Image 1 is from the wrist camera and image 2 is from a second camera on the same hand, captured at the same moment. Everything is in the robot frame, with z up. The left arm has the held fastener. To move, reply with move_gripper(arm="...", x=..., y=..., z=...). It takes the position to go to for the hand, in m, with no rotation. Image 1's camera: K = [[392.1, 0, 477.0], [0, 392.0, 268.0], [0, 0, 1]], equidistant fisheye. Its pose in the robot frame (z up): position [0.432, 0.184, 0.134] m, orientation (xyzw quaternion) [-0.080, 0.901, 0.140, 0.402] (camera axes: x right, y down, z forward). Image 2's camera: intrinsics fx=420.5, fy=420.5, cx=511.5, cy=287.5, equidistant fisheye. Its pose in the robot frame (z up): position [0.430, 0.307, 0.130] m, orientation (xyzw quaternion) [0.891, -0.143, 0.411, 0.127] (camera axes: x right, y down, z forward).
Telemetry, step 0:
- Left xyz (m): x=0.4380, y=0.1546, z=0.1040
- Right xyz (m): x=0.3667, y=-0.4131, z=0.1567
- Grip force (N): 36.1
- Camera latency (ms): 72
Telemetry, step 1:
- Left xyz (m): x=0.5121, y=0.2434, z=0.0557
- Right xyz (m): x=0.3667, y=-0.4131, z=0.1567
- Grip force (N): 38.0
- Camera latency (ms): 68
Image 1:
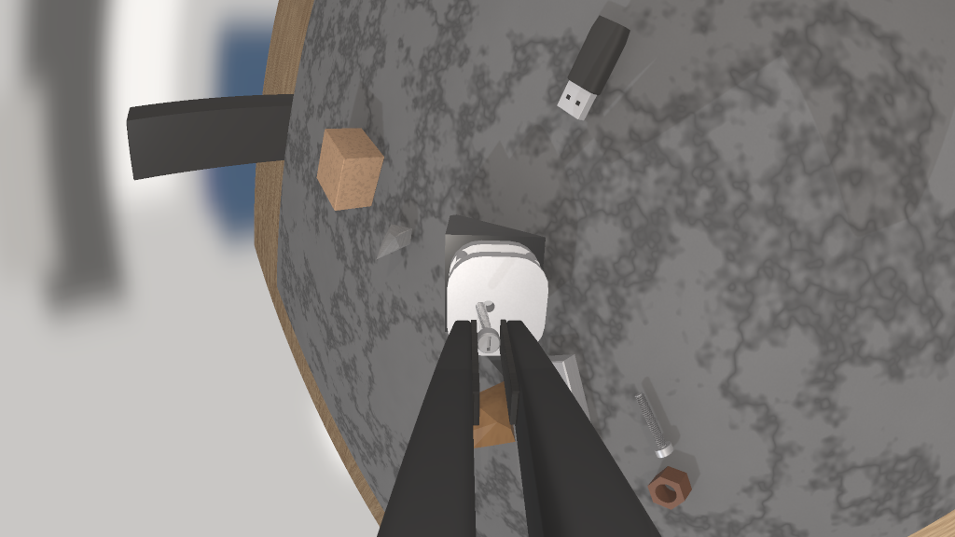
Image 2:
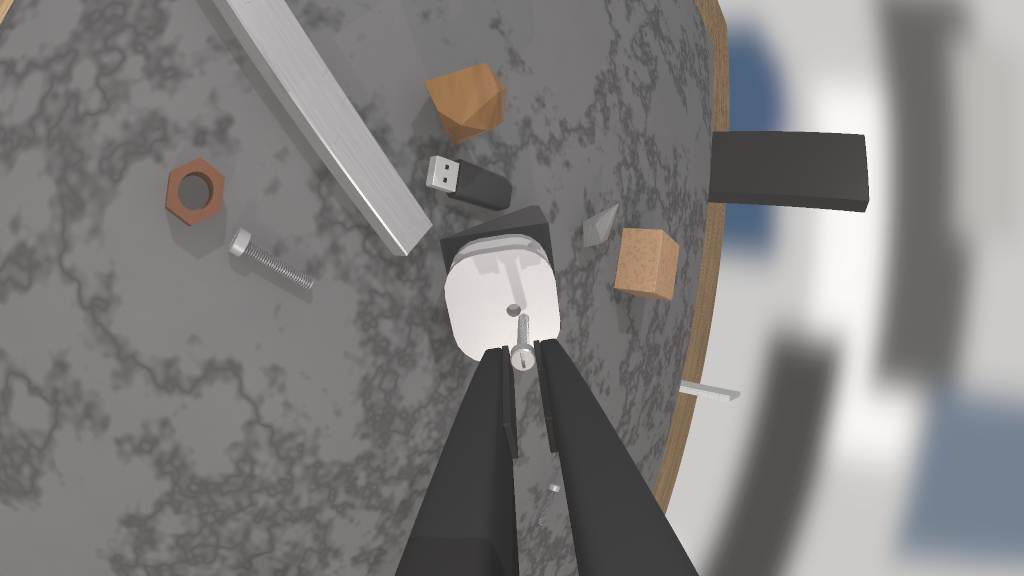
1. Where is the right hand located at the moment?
x=0.3667, y=-0.4131, z=0.1567
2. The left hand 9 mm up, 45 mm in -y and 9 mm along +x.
move_gripper(arm="left", x=0.5211, y=0.1984, z=0.0647)
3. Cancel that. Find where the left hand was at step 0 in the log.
x=0.4380, y=0.1546, z=0.1040
